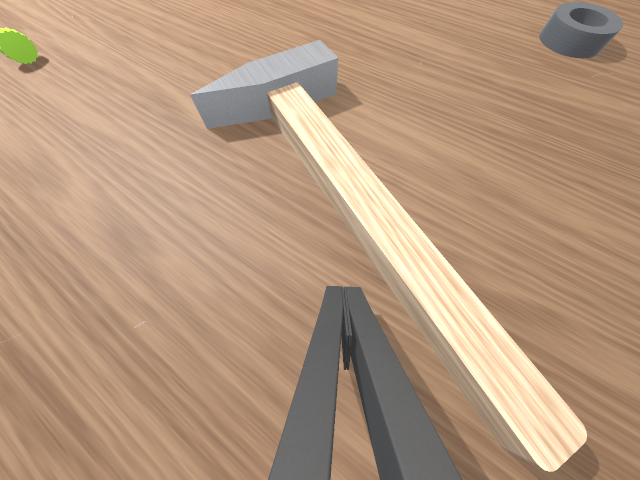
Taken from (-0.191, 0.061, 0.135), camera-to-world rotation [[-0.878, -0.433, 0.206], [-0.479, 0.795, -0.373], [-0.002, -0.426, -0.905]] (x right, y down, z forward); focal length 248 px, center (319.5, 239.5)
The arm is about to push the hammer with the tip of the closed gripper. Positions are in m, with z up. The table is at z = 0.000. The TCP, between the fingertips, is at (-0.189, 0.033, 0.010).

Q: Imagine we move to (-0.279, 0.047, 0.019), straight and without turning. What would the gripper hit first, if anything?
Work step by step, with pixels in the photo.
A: Path of the gripper's tip: (342, 300) to (548, 448)
Height above the table: 0.010 m to 0.019 m
After 0.048 m, a finger hits the hammer at (456, 352).
Answer: The hammer
